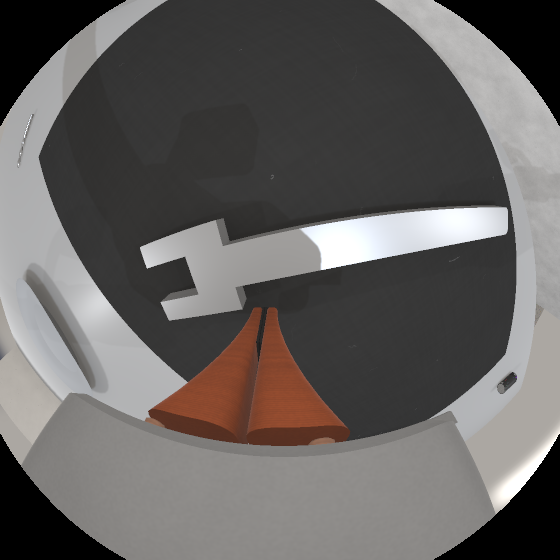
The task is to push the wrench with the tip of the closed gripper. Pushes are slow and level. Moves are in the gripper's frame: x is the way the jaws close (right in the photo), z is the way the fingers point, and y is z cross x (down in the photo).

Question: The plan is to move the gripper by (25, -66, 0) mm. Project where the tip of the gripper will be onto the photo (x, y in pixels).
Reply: (316, 185)

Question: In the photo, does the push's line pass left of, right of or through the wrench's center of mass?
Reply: Left of it

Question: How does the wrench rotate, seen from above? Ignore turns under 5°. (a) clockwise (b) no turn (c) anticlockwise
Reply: a
